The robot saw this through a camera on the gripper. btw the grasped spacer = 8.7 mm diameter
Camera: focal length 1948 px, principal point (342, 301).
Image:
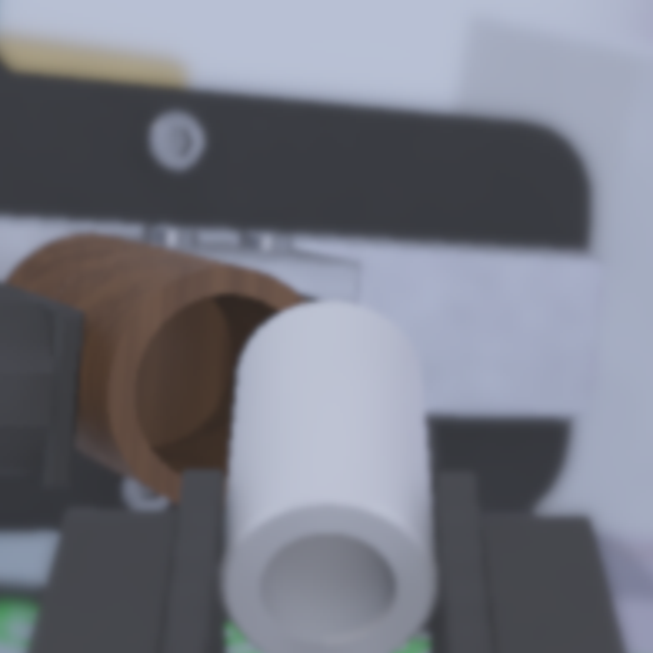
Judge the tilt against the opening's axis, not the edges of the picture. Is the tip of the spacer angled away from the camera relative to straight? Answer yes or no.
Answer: yes
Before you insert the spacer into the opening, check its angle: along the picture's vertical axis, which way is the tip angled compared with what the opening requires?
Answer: Up
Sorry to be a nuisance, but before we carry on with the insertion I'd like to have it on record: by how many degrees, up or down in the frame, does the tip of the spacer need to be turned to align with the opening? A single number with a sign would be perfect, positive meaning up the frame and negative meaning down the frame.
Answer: -29°
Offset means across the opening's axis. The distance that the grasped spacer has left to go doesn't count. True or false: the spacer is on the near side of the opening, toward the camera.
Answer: True
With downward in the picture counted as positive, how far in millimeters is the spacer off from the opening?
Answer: -2.1 mm
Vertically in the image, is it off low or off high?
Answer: High
